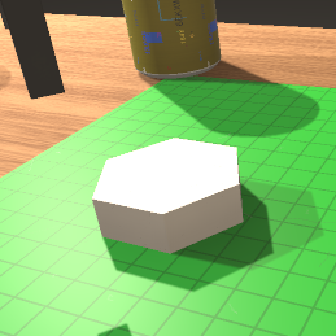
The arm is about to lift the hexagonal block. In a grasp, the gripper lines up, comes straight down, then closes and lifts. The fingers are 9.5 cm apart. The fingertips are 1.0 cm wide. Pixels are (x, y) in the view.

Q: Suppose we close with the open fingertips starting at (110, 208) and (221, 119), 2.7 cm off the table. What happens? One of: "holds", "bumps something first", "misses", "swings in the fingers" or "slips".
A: misses
